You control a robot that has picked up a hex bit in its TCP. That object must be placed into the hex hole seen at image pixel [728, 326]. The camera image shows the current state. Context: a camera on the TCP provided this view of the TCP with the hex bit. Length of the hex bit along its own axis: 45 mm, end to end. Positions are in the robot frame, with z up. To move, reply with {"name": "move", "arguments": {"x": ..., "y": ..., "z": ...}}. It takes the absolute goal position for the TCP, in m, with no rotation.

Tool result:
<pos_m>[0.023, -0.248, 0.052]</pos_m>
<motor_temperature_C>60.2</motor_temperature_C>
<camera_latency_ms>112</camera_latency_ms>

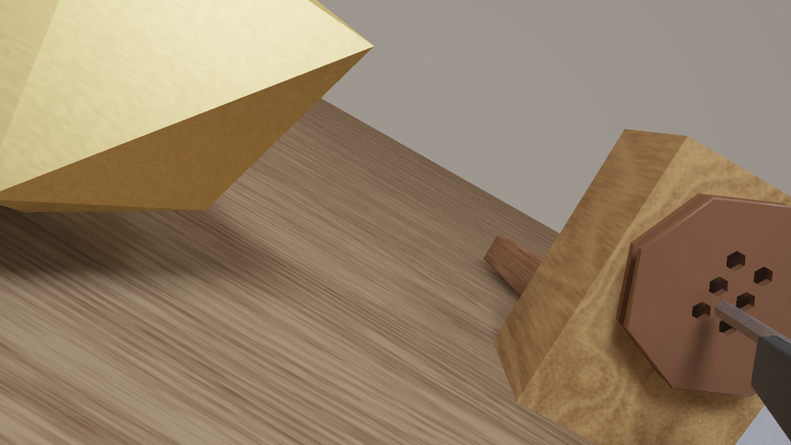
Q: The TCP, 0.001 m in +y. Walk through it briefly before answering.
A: Now at [0.023, -0.248, 0.052]
Move by [0.000, 0.001, 0.000]
x: 0.023 + 0.000 = 0.023
y: -0.248 + 0.001 = -0.247
z: 0.052 + 0.000 = 0.052
Answer: {"name": "move", "arguments": {"x": 0.023, "y": -0.247, "z": 0.052}}
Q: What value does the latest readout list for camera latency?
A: 112 ms
